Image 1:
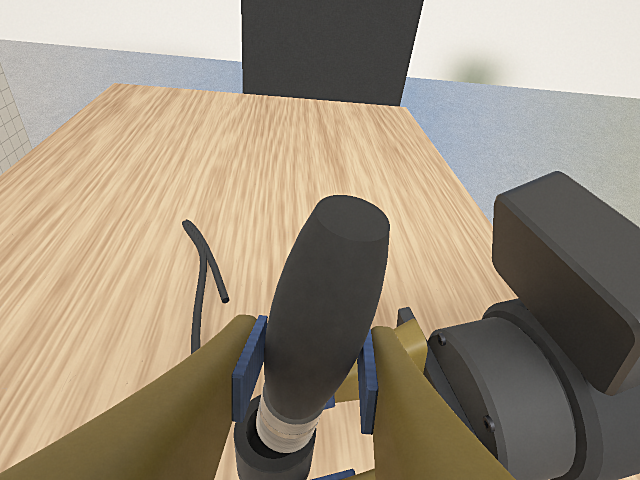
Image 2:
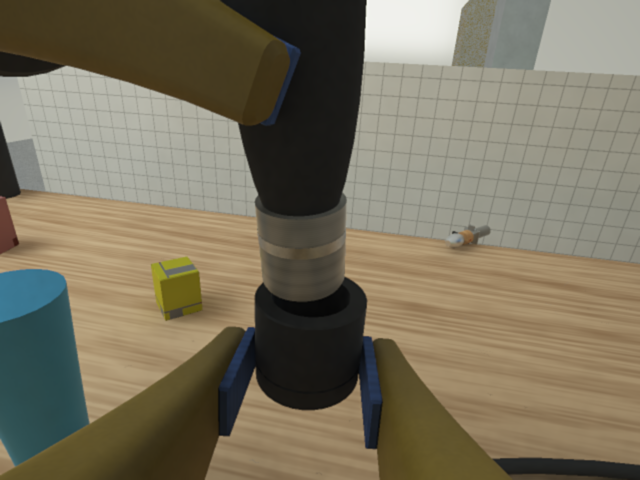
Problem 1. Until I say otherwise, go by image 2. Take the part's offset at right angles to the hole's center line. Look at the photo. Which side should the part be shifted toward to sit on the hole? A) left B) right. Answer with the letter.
B
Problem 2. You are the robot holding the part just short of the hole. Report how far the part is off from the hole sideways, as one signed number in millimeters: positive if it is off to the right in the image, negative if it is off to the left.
-2.1 mm
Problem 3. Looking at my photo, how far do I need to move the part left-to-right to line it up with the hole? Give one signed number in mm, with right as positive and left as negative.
+2.1 mm
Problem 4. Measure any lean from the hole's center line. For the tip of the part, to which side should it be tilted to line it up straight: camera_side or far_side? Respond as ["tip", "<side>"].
["tip", "camera_side"]
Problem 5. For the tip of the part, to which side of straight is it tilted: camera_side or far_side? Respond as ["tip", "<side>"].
["tip", "far_side"]
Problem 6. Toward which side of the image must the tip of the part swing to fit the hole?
Left
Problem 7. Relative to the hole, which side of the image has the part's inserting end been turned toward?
Right
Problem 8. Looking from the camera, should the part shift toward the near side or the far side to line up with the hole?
Far side
